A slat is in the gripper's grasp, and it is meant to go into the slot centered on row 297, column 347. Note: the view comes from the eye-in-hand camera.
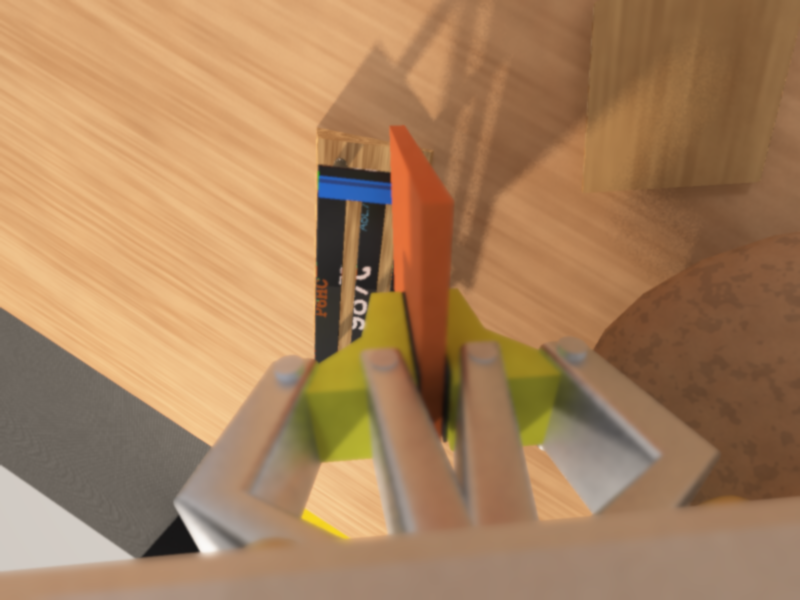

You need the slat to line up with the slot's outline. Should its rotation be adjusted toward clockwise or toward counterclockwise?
It should be adjusted toward clockwise.
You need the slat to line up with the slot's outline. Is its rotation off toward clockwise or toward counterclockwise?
It's off toward counterclockwise.
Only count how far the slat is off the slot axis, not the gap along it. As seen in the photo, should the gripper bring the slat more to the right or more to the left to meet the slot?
It should bring it more to the left.
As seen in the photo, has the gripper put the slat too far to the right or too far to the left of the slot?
It has put it too far to the right.
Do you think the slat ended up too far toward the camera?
Yes
